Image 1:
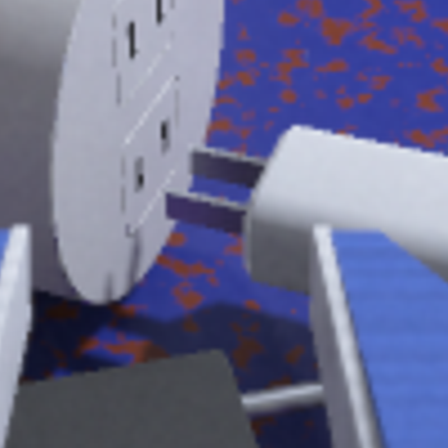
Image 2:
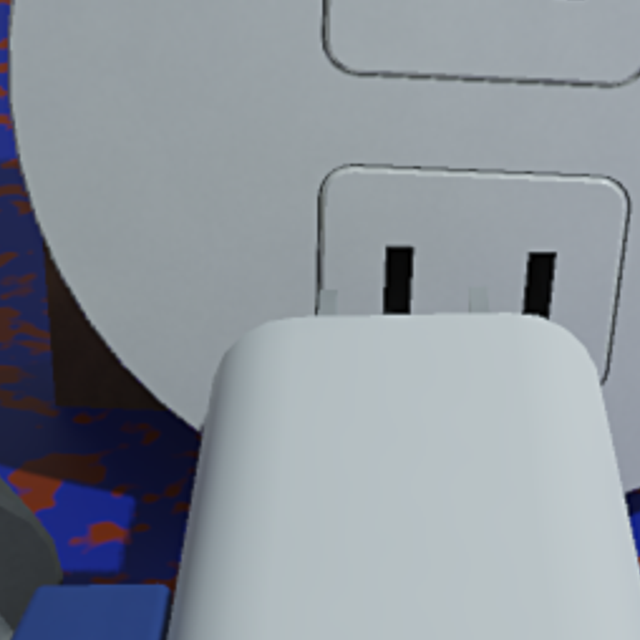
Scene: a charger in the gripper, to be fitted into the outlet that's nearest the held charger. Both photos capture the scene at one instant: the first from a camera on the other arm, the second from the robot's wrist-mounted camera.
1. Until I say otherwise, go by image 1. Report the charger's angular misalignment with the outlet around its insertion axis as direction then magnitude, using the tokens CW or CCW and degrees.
CCW 4
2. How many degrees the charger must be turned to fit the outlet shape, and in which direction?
4° clockwise
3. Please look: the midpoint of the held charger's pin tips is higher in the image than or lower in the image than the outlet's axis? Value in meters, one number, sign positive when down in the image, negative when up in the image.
0.0035
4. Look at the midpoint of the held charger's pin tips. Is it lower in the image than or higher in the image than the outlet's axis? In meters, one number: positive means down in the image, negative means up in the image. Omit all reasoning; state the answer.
0.0035
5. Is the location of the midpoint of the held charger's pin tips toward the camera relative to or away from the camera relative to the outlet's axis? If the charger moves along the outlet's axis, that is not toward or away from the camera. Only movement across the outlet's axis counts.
Toward
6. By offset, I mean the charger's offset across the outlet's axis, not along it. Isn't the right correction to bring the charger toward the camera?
No
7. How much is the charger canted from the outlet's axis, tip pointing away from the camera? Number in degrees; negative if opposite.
0
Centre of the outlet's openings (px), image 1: (152, 155)
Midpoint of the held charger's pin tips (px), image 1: (178, 180)
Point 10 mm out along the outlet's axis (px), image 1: (200, 165)
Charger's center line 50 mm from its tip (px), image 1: (444, 239)
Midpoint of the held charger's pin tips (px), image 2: (403, 319)
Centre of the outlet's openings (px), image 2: (468, 286)
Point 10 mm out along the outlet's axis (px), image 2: (473, 337)
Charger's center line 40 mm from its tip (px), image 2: (408, 587)
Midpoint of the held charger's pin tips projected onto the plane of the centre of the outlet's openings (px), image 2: (403, 281)
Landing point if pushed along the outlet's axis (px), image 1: (140, 171)
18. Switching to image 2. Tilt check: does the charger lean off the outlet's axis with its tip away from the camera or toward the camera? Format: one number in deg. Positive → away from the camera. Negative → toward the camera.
0
